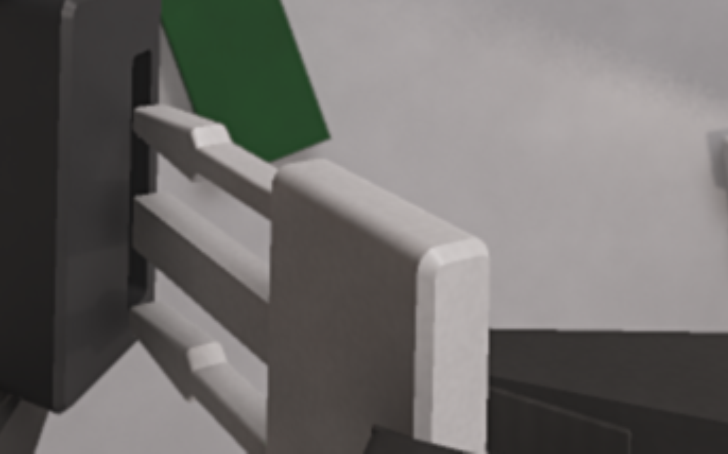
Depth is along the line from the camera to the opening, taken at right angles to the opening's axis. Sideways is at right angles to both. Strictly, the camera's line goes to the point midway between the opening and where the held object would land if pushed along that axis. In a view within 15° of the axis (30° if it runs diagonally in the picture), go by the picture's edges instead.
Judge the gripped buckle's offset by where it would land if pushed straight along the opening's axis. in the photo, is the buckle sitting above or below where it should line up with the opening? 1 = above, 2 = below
2
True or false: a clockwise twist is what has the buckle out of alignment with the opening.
False
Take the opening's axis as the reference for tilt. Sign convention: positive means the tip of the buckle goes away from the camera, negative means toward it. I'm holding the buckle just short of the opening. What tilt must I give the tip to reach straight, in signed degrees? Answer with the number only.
-31
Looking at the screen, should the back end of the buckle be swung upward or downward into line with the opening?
upward
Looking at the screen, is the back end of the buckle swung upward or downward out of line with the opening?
downward
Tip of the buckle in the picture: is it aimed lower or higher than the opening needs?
higher
